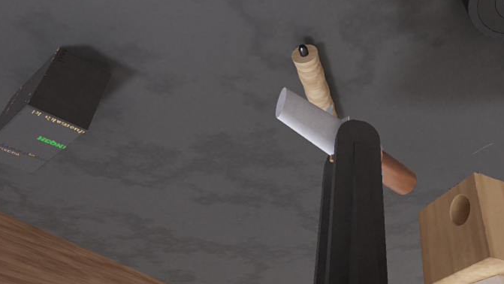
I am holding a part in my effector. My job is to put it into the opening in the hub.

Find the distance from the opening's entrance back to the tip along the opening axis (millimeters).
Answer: 21.6 mm
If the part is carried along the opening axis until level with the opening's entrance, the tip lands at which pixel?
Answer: (457, 197)
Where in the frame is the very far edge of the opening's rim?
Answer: (450, 207)
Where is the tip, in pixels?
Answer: (405, 182)
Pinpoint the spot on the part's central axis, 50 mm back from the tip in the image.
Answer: (293, 110)
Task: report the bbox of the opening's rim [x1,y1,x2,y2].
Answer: [450, 195, 469, 224]
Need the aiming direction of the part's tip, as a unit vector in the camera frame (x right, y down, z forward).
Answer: [0.70, 0.50, 0.51]
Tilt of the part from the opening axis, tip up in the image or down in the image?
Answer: Down
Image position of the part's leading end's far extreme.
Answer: (397, 179)
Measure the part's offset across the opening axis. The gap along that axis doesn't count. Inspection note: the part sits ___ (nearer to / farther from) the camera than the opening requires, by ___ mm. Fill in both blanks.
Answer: Farther from, 2.7 mm
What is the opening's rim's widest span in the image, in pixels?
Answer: 30 px
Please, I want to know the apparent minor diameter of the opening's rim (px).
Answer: 18 px
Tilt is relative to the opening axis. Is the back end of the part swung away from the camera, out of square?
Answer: No
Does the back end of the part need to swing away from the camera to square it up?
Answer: Yes
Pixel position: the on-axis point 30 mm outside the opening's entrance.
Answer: (384, 188)
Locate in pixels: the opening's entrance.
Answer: (459, 209)
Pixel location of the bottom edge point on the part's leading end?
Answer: (400, 194)
